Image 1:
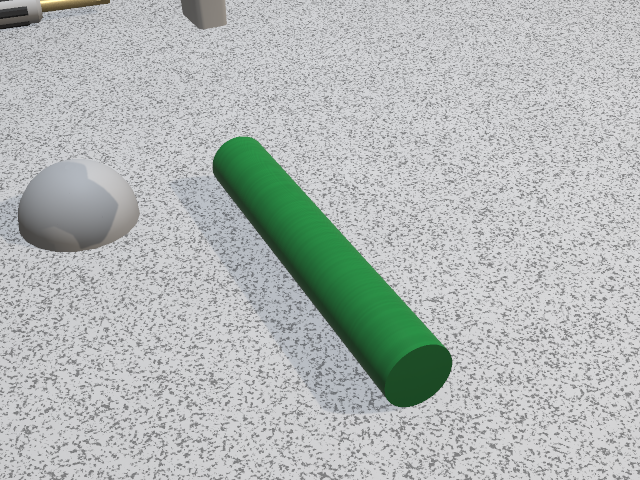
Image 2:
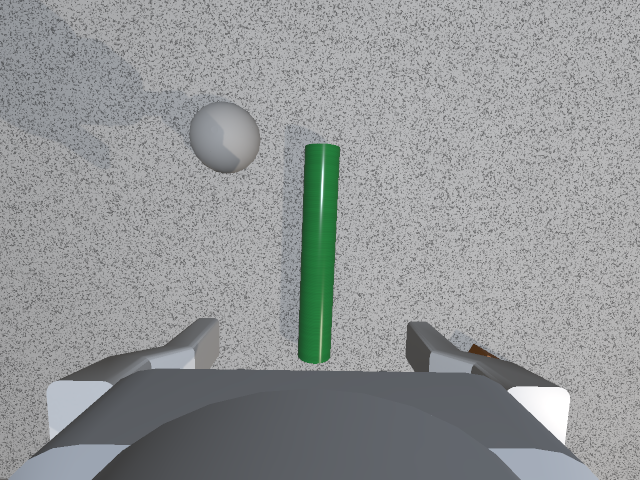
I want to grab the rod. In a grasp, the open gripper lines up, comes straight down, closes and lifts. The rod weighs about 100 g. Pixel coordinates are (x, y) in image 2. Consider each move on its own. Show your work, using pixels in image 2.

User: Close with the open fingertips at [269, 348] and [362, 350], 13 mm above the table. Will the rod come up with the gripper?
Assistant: Way in: clear.
The fingers overlap it by 15 mm from their tips.
Width at the pads: 28 mm
Once gripped, the pads press on it head-on.
Weight: about 100 g
Center of mass: [318, 255], 85 mm horizontally from the middle of where it's gripped
The pads can hold that.
Answer: Yes.

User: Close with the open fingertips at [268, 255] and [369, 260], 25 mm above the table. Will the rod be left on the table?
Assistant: Way in: clear.
The fingers overlap it by 3 mm from their tips.
They meet a corner or a slope.
That's too steep for friction to hold.
Answer: Yes.
